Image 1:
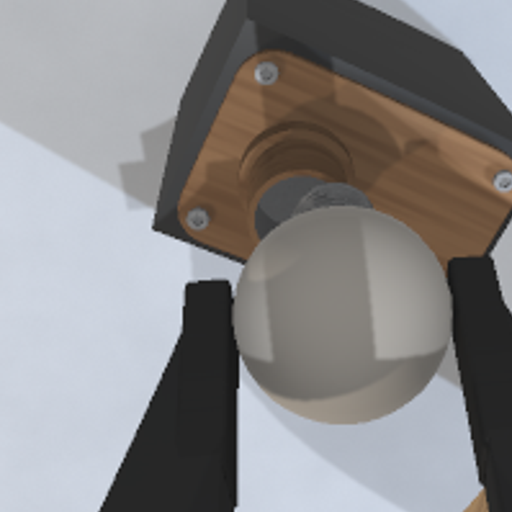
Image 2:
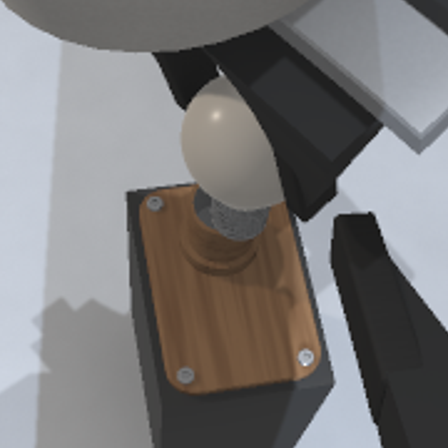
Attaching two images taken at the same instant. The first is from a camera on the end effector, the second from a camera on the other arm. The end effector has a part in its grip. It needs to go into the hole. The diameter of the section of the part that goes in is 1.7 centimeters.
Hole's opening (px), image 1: [301, 219]
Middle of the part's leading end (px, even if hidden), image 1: [334, 220]
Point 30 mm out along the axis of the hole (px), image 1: [309, 292]
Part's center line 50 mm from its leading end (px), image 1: [346, 354]
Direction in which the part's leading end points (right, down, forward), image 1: [-0.05, -0.54, 0.84]
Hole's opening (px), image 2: [224, 203]
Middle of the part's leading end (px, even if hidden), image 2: [239, 216]
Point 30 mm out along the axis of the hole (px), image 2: [233, 147]
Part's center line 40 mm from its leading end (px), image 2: [251, 134]
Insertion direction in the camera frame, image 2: [-0.01, 0.36, 0.93]
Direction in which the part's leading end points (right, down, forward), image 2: [0.01, 0.40, 0.91]
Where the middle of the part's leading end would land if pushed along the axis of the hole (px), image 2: [238, 219]
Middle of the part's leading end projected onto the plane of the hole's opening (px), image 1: [333, 217]
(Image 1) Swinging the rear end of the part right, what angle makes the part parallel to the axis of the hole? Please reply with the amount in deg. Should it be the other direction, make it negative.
2
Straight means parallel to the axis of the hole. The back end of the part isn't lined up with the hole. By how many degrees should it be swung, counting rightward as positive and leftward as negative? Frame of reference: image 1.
+2°
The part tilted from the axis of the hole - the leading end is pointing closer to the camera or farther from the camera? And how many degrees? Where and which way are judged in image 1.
Farther, 1°
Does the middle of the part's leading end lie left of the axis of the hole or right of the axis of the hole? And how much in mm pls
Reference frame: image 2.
Right, 4.7 mm
